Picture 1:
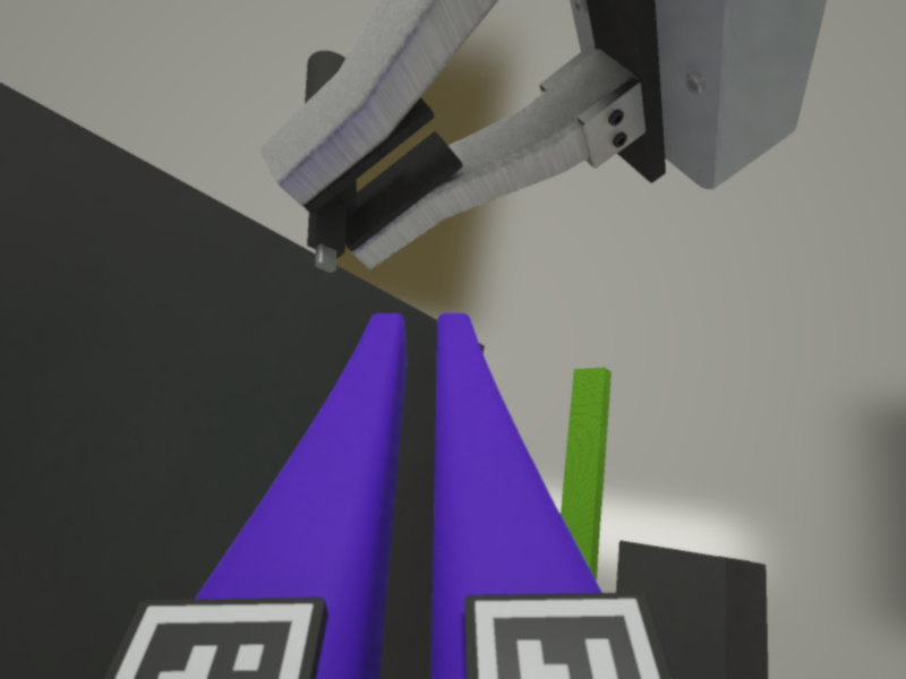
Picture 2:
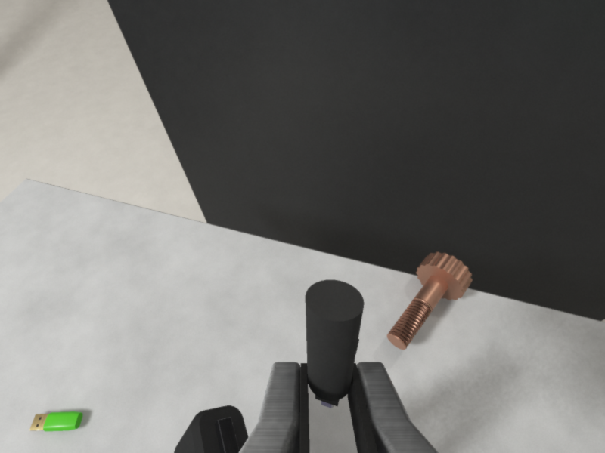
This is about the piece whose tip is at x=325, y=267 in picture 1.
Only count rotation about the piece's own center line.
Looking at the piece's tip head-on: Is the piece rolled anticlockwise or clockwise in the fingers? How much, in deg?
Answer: 19° anticlockwise

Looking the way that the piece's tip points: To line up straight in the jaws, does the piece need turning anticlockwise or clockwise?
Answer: anticlockwise

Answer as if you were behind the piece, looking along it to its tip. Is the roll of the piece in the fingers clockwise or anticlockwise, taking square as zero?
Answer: clockwise

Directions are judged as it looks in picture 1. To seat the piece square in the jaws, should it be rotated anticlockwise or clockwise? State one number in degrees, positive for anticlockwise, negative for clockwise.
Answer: -19
